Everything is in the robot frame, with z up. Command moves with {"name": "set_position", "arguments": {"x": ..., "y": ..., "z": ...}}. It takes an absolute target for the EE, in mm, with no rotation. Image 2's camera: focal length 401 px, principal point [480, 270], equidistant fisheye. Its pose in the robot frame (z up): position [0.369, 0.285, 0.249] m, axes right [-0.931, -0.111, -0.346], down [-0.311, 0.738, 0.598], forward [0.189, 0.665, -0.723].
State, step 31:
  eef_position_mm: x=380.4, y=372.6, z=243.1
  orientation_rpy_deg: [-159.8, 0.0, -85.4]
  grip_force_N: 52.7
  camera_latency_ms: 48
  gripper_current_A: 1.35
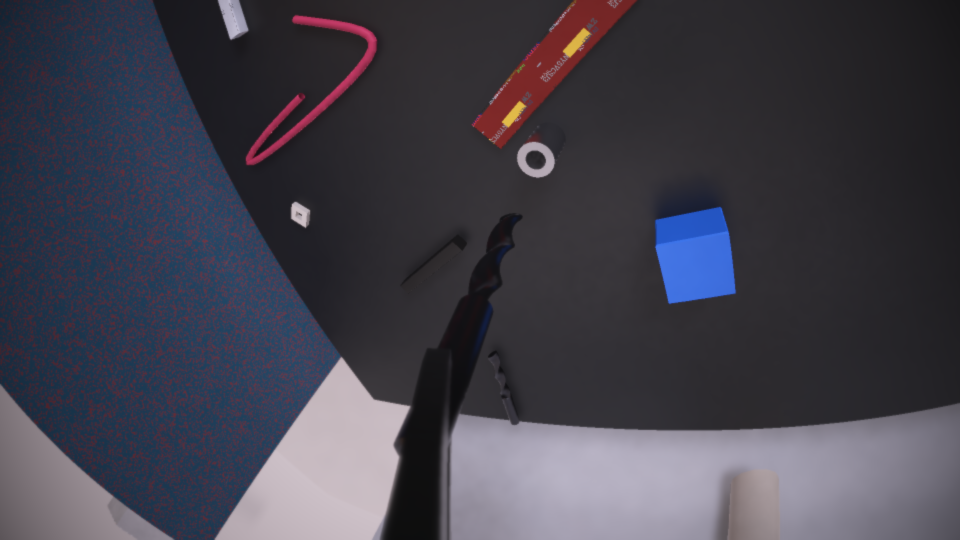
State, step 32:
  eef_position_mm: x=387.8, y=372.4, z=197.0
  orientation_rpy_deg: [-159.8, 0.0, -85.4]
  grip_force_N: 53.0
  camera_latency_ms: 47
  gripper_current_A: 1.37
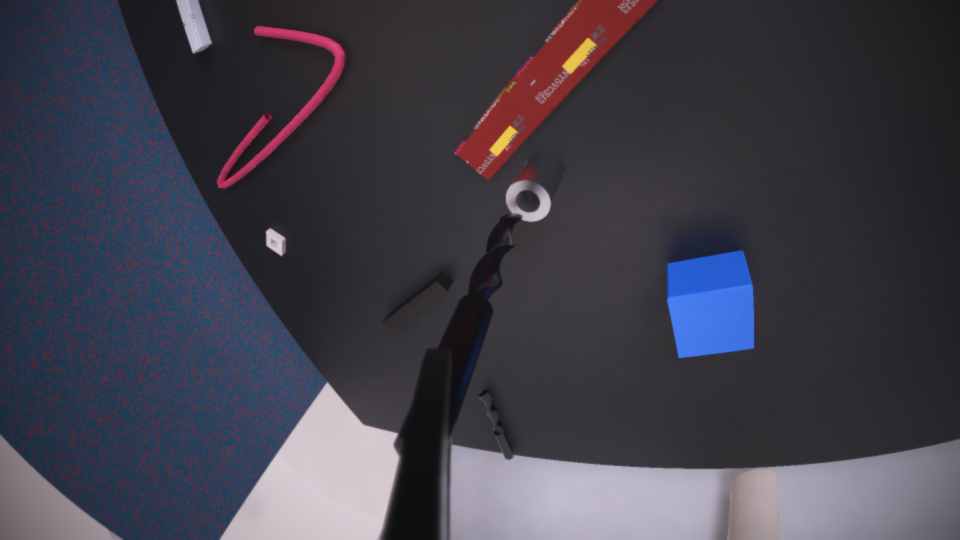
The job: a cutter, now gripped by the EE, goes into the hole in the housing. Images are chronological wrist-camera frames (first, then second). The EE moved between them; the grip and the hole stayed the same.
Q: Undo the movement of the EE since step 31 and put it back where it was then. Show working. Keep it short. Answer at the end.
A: Now at x=387.8, y=372.4, z=197.0
Move by x=-7.4, y=0.2, z=46.1
x: 387.8 - 7.4 = 380.4
y: 372.4 + 0.2 = 372.6
z: 197.0 + 46.1 = 243.1
Answer: {"name": "set_position", "arguments": {"x": 380.4, "y": 372.6, "z": 243.1}}
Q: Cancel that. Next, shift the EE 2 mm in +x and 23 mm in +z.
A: {"name": "set_position", "arguments": {"x": 389.8, "y": 372.4, "z": 220.0}}
